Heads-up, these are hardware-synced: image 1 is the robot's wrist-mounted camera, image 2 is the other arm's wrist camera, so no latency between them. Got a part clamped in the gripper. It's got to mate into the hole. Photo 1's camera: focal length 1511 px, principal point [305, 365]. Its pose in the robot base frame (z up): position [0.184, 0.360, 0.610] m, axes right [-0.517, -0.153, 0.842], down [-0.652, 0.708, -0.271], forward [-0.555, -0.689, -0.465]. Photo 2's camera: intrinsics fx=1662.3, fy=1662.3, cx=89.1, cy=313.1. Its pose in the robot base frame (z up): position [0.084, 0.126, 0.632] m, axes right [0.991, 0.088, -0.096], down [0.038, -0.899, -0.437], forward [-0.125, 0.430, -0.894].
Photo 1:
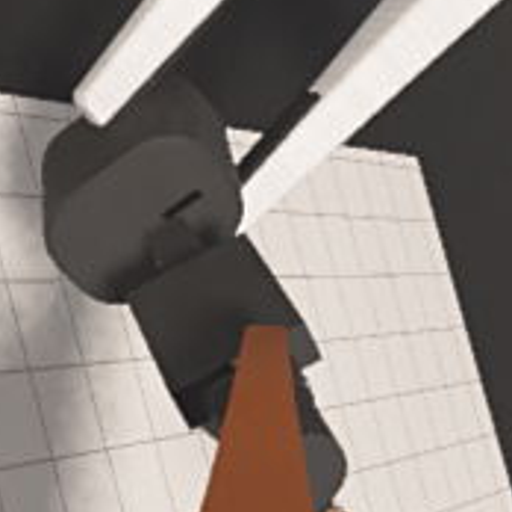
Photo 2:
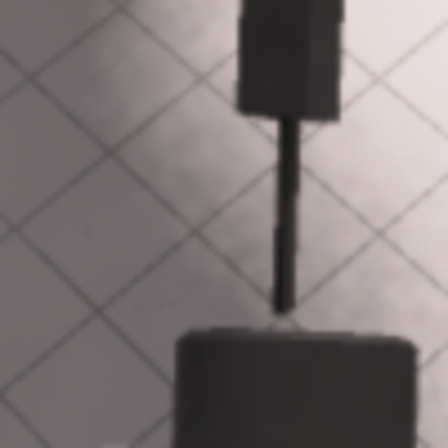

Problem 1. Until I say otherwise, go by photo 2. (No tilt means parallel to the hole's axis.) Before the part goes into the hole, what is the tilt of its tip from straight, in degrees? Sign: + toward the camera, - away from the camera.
-10°
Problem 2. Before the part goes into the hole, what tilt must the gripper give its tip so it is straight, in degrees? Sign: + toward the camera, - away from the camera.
+10°
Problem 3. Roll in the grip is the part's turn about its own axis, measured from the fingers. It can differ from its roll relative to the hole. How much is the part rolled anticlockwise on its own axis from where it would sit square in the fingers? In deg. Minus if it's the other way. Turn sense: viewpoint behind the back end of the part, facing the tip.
22
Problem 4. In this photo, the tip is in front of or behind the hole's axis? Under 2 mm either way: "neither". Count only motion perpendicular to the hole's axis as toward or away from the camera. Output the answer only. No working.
Behind
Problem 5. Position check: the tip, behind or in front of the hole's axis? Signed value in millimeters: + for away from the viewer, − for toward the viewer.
4
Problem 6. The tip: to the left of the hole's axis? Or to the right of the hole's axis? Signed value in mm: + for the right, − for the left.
-1
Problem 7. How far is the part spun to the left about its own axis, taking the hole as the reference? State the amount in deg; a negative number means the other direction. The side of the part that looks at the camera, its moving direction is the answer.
13
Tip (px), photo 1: [165, 229]
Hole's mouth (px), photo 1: [181, 206]
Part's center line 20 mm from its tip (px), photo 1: [197, 287]
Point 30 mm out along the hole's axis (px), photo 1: [201, 314]
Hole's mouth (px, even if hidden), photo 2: [287, 336]
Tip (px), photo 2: [283, 312]
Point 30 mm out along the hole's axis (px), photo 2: [300, 9]
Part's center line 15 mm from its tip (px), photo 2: [289, 149]
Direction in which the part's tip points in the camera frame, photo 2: [-0.03, 1.00, 0.09]
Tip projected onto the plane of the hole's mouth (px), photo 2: [282, 339]
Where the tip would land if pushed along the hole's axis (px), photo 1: [163, 221]
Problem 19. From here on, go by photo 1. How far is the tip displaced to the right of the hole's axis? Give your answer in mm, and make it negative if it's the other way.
-3
